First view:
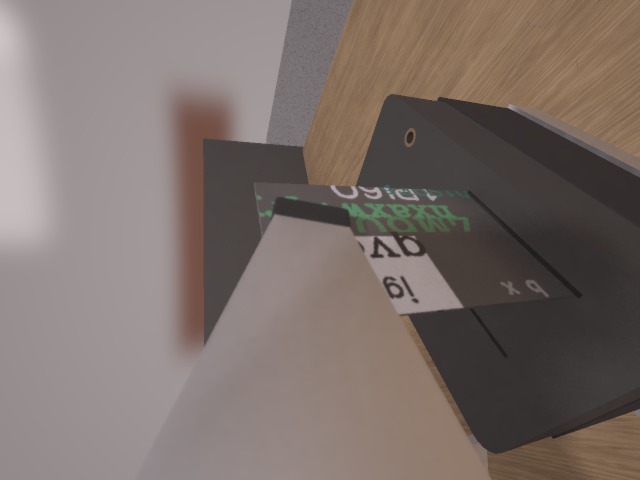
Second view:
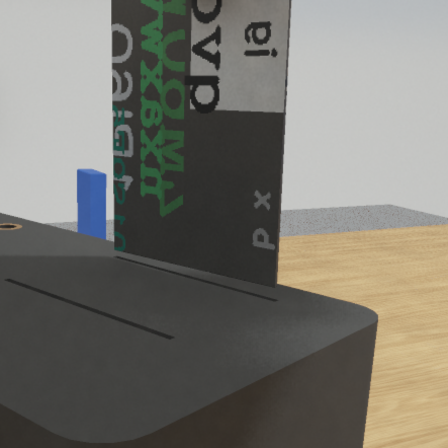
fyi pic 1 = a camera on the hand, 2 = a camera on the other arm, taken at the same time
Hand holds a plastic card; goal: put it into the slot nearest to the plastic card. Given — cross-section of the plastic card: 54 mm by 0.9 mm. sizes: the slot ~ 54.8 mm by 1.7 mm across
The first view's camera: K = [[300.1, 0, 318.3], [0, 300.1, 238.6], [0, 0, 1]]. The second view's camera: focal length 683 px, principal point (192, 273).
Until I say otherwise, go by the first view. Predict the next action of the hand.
It's lined up and straight, so guide it straight in.
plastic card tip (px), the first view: (508, 235)
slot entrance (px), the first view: (514, 234)
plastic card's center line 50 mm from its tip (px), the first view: (382, 236)
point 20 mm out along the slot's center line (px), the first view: (470, 235)
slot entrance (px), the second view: (187, 276)
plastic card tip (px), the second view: (187, 267)
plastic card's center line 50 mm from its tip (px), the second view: (191, 61)
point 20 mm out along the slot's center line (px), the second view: (191, 198)
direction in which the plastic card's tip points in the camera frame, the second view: [-0.02, 0.97, 0.26]
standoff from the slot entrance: 0.3 cm
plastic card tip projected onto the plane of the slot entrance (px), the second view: (187, 276)
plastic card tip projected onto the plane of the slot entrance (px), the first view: (513, 235)
